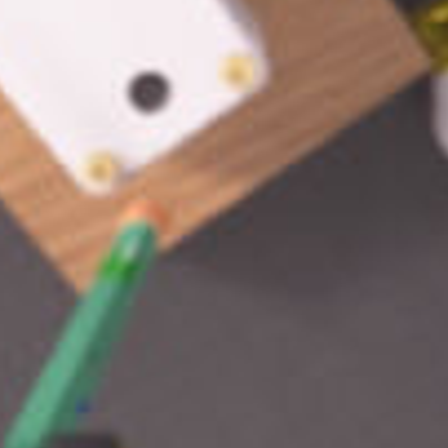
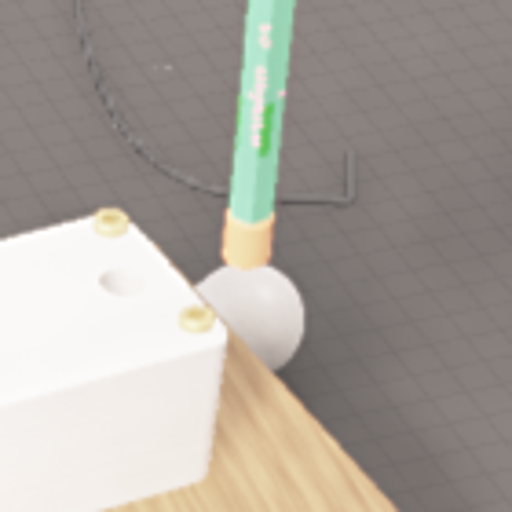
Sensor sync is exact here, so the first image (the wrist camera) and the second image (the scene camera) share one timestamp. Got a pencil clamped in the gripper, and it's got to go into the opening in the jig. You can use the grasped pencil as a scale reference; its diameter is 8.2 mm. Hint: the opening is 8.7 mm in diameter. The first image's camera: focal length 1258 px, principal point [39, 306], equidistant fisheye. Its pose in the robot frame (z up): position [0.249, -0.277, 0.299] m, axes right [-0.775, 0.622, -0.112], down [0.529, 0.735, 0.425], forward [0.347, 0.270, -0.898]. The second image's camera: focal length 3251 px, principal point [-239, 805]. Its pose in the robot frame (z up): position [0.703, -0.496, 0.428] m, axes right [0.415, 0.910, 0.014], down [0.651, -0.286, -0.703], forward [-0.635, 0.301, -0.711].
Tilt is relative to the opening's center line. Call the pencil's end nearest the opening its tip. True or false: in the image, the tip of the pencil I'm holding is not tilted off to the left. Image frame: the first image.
True
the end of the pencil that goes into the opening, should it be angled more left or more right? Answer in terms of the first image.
left
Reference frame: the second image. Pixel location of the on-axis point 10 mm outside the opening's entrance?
[127, 236]
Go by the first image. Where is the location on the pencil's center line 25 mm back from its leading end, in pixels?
[125, 267]
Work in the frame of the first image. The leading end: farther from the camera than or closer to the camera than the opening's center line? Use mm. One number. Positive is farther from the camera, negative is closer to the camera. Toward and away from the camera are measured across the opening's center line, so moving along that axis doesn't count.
21
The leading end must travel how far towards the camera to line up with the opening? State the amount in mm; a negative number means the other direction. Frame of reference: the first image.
21
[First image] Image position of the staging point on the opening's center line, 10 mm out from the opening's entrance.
[148, 107]
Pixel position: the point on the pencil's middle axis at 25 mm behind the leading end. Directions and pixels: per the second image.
[256, 150]
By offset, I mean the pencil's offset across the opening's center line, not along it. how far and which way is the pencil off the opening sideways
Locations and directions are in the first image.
2 mm right
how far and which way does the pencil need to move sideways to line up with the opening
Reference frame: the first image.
2 mm left
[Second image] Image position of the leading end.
[246, 258]
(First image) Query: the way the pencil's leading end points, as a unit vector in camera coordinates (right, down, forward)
[0.24, -0.39, 0.89]
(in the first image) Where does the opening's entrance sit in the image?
[149, 92]
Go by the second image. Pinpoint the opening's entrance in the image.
[122, 282]
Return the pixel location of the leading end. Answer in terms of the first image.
[149, 218]
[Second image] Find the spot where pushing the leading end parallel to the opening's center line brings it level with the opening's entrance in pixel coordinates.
[240, 298]
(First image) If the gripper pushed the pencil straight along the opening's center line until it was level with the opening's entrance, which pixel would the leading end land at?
[150, 202]
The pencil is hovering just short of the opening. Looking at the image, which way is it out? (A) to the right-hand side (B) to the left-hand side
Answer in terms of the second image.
A
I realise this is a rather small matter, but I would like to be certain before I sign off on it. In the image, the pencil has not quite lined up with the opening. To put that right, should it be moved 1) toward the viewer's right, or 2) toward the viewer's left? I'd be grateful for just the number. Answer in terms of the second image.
2
